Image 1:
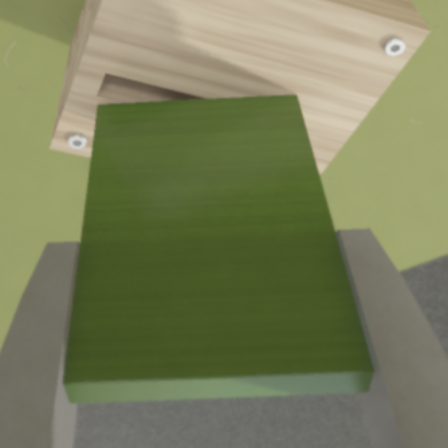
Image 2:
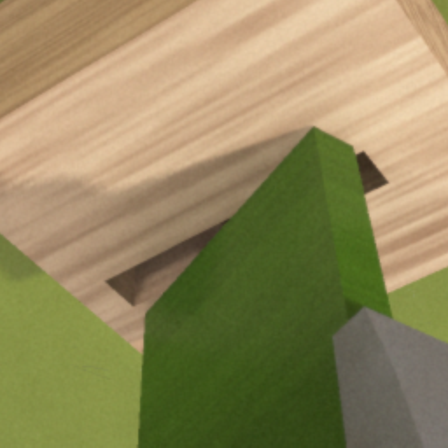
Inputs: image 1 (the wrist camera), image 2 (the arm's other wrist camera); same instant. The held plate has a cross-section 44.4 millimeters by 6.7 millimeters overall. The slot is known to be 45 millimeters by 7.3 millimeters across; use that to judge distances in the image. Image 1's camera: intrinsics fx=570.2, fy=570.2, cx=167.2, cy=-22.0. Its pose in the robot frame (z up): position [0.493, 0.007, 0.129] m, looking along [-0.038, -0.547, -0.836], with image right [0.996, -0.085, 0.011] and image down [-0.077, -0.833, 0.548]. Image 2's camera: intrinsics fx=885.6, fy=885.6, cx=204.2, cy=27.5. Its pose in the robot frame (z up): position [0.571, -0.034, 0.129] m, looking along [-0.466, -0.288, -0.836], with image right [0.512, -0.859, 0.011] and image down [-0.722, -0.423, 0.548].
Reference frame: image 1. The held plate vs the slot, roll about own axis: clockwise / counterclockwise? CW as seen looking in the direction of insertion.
counterclockwise
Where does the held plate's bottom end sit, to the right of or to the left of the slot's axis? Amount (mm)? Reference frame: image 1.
0.1 mm right
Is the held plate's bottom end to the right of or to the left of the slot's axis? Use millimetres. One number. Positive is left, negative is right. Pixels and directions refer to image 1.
-0.1
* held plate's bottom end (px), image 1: (197, 109)
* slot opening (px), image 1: (197, 108)
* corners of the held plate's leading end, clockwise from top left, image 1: (97, 103), (297, 93), (295, 114), (101, 124)
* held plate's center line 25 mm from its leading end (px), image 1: (204, 207)
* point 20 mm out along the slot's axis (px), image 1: (202, 183)
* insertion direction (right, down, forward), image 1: [-0.01, -0.55, 0.84]
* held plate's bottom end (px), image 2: (241, 234)
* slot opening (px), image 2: (241, 234)
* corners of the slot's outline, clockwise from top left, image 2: (104, 281), (363, 150), (389, 182), (133, 307)
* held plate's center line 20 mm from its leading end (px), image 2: (249, 352)
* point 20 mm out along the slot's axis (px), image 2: (248, 351)
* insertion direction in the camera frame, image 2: [-0.01, -0.55, 0.84]
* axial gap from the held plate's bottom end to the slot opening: 0.2 mm
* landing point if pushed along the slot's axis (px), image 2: (241, 234)
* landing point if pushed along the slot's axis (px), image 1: (197, 108)
